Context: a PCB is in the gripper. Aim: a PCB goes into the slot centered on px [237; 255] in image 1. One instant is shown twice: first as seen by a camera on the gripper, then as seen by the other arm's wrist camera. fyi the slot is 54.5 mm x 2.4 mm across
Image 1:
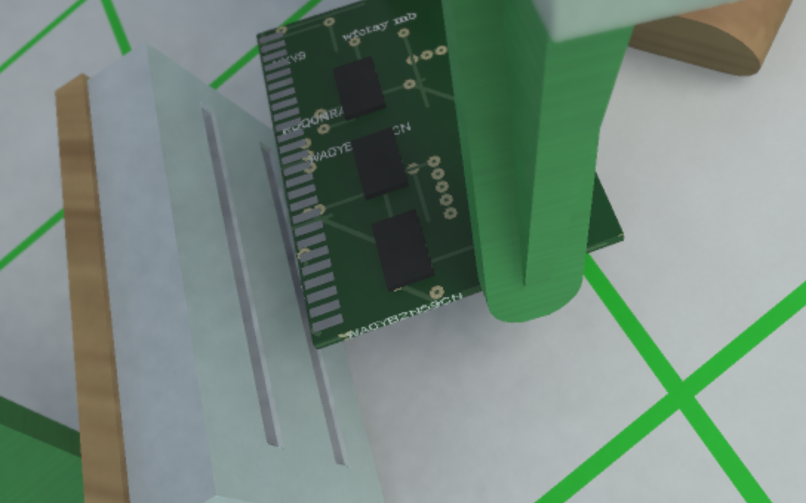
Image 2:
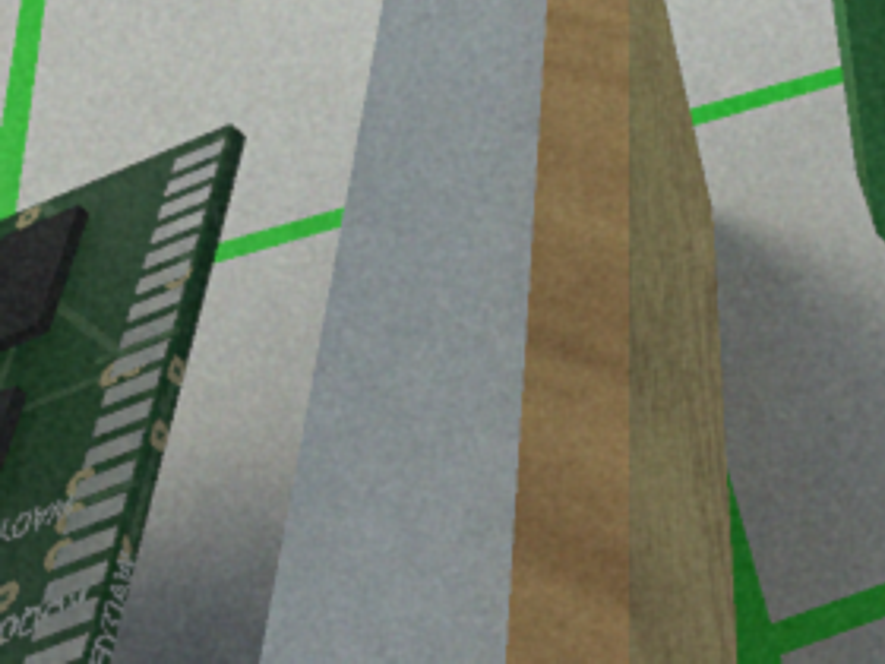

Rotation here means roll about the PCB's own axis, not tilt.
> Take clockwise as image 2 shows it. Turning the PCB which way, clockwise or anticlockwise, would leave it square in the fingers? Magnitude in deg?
2 degrees anticlockwise
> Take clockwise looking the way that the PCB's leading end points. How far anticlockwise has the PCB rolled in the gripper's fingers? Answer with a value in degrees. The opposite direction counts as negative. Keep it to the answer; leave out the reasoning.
2
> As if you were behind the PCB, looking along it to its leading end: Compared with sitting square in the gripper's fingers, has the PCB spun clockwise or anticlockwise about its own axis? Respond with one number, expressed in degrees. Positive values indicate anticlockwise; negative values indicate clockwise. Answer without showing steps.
2
